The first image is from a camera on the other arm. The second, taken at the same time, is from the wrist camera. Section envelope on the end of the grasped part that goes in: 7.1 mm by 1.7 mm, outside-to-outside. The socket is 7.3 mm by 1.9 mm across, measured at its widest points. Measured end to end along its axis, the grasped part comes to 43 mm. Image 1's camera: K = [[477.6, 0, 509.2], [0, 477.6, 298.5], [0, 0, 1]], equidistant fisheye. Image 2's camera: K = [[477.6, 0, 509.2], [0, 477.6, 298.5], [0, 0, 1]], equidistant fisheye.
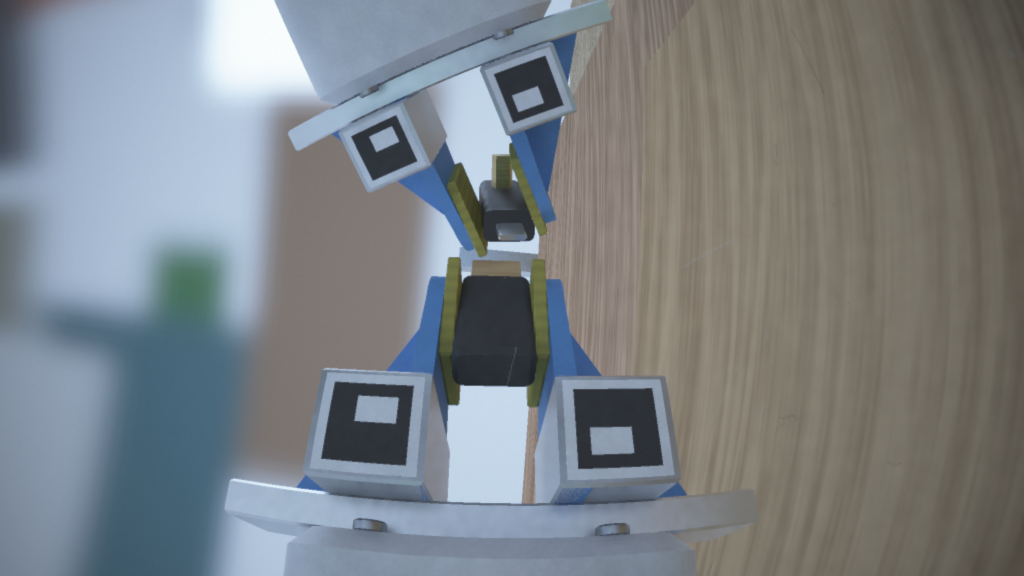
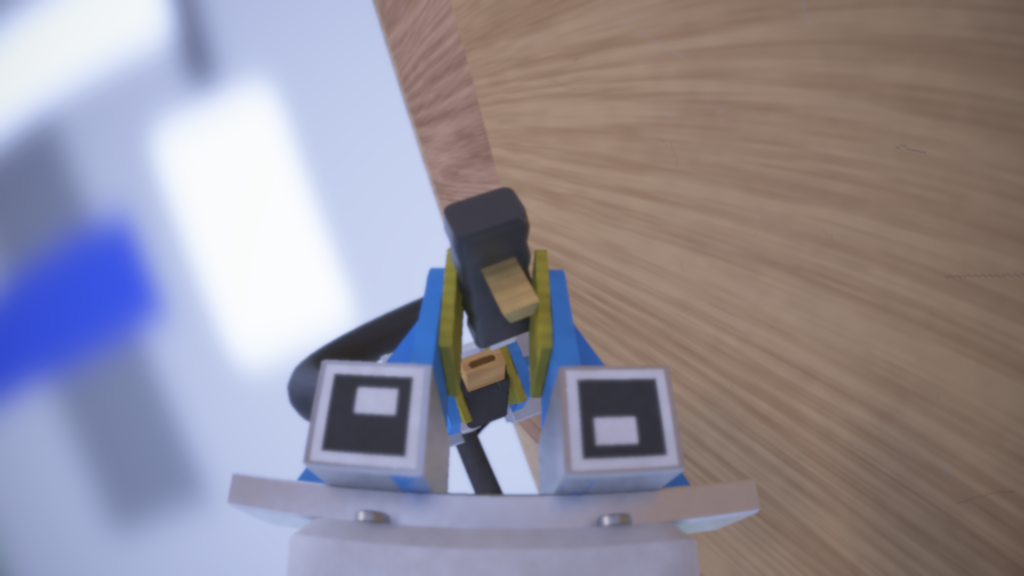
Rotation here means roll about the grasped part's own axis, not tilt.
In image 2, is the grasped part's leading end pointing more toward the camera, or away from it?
Away
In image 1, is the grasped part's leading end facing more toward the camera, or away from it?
Toward
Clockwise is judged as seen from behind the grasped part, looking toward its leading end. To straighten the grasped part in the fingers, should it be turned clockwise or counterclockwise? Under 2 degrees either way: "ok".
Clockwise
